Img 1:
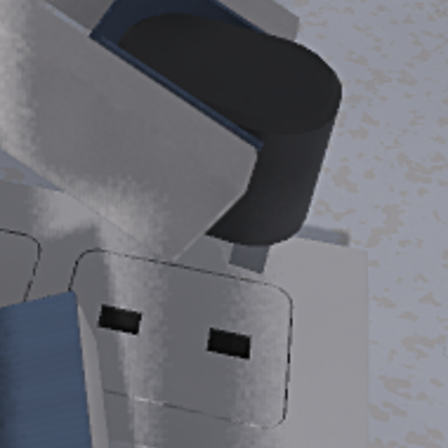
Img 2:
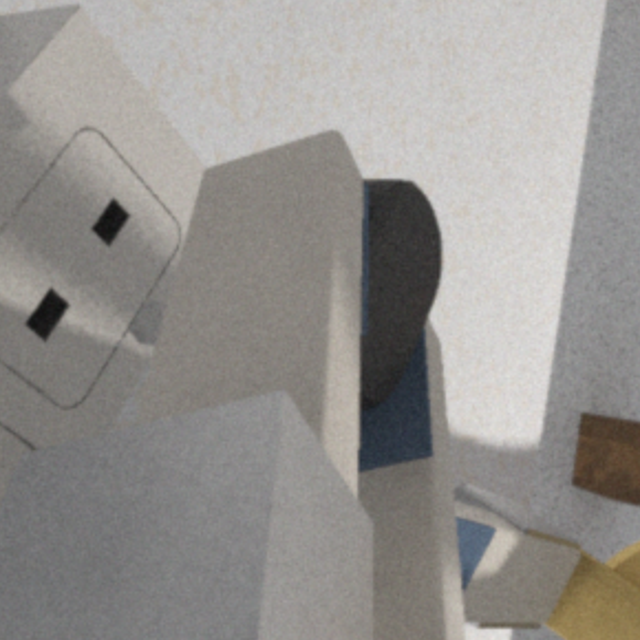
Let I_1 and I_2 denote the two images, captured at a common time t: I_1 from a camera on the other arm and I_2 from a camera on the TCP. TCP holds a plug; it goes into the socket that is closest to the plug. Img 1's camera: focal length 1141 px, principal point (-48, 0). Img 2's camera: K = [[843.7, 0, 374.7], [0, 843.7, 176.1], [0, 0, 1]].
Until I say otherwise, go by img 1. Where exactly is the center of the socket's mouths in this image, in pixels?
(173, 331)

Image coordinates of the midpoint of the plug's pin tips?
(189, 244)

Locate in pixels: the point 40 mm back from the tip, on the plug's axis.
(223, 84)

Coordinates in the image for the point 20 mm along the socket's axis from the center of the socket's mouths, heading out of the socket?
(183, 262)

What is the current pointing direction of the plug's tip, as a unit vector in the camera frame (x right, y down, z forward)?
[-0.02, 0.80, 0.60]

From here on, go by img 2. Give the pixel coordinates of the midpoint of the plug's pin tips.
(176, 273)

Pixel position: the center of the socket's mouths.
(80, 266)

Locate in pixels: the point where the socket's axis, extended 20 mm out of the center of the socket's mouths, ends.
(153, 274)

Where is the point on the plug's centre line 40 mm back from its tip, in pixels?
(373, 288)

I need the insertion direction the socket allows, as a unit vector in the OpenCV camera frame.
[-0.85, -0.01, 0.53]

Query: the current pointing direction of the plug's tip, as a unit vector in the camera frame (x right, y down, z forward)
[-0.88, 0.00, 0.48]

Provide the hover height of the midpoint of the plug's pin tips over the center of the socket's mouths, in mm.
25.1 mm

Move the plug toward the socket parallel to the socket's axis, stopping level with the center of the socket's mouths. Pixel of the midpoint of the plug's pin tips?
(82, 264)

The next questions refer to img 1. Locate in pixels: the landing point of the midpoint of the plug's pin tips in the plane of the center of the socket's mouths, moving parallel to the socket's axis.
(176, 332)

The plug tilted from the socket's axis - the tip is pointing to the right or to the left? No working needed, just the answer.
left

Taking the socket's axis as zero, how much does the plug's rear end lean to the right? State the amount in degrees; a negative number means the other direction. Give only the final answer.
+3

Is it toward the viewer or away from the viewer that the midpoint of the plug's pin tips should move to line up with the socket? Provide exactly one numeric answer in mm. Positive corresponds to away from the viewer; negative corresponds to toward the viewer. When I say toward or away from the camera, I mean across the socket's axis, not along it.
+0.1

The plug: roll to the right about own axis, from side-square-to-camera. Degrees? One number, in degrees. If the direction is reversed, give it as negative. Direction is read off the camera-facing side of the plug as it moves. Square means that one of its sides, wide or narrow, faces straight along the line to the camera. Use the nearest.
-6

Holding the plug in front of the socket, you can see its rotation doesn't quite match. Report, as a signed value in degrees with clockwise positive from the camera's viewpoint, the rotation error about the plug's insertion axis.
+7 degrees

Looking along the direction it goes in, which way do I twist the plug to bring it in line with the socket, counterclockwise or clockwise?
Twist it 7° counterclockwise.

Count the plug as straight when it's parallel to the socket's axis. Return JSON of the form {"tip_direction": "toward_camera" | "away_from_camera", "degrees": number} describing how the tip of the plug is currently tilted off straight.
{"tip_direction": "away_from_camera", "degrees": 2}

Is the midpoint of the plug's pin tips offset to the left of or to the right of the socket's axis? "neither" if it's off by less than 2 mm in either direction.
neither

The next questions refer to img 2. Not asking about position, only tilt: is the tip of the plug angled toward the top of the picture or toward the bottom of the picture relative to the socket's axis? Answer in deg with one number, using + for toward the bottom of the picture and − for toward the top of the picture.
+1
